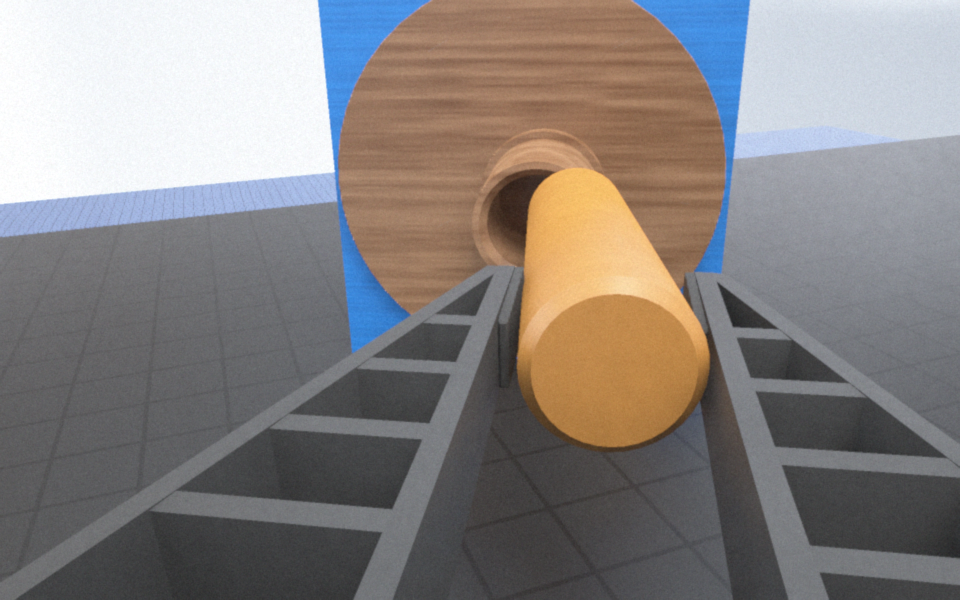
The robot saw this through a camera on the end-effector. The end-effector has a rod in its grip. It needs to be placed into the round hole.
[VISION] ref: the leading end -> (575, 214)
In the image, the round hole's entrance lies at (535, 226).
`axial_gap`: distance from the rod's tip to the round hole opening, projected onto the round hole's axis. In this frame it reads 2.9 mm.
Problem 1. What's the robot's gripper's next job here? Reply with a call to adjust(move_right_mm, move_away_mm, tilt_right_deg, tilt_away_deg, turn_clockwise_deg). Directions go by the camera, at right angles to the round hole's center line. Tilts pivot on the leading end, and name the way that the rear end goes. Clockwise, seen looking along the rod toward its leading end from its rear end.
adjust(-9.3, 5.1, -3, 5, 0)

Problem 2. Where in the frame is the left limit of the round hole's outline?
(486, 219)

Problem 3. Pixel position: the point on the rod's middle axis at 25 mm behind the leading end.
(581, 237)

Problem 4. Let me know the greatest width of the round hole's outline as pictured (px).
100

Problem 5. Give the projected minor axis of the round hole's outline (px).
96

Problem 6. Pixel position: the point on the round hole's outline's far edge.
(529, 272)

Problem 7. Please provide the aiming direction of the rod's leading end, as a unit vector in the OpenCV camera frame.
[0.07, -0.31, 0.95]

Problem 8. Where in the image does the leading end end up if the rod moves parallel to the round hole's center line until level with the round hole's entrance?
(575, 211)

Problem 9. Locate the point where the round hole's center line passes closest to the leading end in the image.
(535, 229)

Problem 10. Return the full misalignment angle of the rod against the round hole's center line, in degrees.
6
